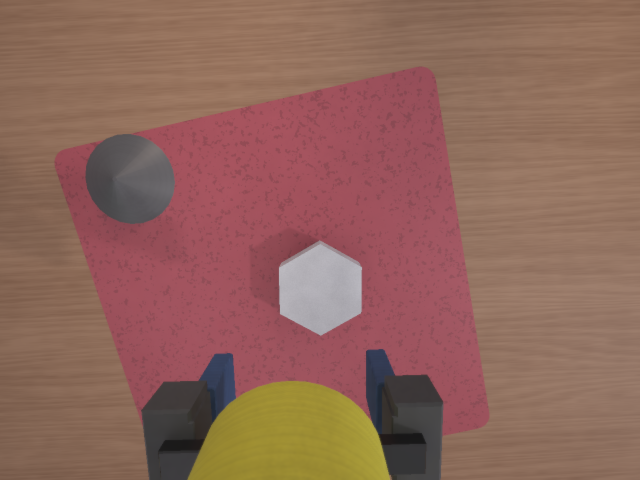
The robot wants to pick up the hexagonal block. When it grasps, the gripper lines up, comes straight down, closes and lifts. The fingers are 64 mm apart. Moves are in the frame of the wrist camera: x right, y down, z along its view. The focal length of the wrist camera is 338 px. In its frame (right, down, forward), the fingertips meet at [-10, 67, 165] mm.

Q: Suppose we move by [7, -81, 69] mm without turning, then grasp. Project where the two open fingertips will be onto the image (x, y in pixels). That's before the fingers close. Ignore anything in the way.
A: [270, 221] and [362, 218]

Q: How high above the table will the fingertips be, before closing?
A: 7 mm

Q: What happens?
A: The fingers miss it, and close on air.

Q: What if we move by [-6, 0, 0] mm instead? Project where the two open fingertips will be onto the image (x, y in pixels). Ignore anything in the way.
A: [223, 378] and [354, 374]

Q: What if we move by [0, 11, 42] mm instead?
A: [252, 367] and [356, 364]

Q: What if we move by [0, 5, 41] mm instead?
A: [251, 358] and [356, 356]

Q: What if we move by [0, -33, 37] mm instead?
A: [250, 297] and [357, 294]

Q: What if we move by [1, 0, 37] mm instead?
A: [251, 352] and [358, 349]

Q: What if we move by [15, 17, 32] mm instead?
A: [273, 383] and [383, 380]

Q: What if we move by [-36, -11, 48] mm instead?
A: [197, 329] and [299, 326]
